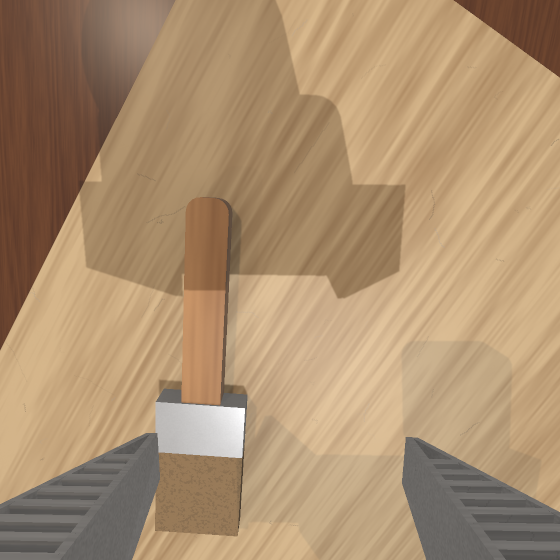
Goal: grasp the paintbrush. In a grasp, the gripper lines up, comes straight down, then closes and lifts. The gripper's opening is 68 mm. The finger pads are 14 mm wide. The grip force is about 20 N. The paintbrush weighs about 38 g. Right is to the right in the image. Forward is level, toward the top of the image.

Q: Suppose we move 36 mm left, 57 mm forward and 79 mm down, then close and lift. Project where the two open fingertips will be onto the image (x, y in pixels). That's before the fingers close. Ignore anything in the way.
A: (124, 227) and (278, 228)

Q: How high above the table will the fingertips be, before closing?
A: 3 mm

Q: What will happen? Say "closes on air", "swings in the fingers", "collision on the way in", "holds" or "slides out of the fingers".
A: holds

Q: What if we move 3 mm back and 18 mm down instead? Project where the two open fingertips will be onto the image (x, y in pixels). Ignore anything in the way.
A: (176, 428) and (386, 431)

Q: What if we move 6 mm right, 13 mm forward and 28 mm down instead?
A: (198, 370) and (399, 373)
